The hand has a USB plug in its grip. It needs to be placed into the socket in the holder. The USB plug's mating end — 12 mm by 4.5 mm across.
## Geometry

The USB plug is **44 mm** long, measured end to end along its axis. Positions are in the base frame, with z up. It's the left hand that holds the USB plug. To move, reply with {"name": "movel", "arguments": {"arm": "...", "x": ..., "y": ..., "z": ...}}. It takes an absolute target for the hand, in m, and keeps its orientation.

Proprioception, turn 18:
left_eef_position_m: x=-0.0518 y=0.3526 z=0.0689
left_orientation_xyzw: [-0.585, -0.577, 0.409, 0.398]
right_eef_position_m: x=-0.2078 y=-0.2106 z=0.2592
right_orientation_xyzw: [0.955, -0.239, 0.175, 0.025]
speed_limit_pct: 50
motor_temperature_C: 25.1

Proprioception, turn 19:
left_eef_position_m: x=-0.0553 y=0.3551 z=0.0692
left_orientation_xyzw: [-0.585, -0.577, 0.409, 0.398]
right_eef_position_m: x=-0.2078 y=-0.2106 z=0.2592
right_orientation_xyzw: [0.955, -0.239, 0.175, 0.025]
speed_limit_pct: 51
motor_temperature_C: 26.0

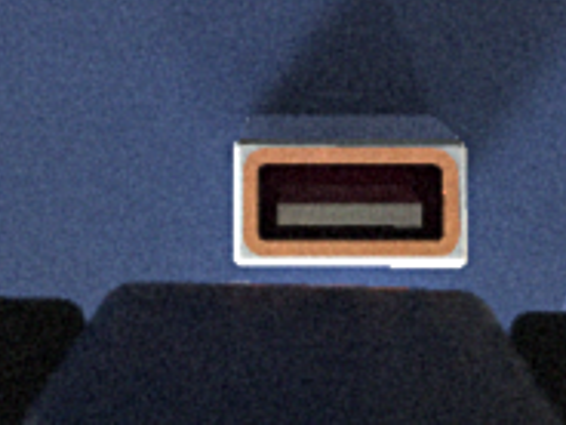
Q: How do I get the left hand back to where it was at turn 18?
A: {"name": "movel", "arguments": {"arm": "left", "x": -0.0518, "y": 0.3526, "z": 0.0689}}
